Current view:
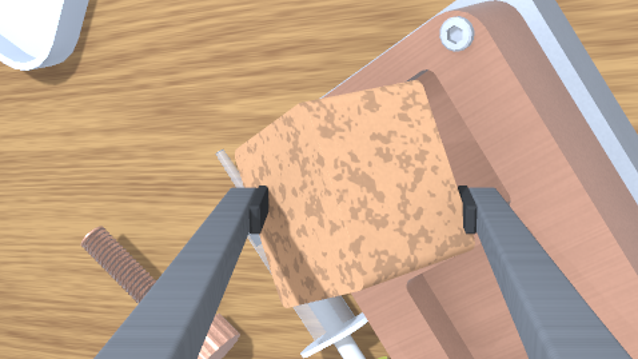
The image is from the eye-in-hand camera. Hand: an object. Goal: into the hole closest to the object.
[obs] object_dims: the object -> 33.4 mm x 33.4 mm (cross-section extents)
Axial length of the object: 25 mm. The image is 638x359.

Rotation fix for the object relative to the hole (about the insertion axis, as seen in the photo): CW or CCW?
CCW
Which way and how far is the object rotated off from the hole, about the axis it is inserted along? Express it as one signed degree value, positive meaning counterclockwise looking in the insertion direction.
-7°
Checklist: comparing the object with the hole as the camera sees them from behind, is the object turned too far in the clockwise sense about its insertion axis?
Yes
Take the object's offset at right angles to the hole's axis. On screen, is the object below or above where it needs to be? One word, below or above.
above
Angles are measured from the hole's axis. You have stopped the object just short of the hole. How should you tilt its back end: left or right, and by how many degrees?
Right, 28°
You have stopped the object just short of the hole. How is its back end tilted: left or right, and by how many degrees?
Left, 28°
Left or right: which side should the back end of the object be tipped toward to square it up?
Right
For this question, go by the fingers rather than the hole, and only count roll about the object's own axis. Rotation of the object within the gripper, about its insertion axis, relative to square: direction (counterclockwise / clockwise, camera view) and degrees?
counterclockwise, 32°
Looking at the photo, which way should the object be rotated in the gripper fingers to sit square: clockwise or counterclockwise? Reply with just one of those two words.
clockwise
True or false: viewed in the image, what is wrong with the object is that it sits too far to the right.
True
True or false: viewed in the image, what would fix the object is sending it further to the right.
False
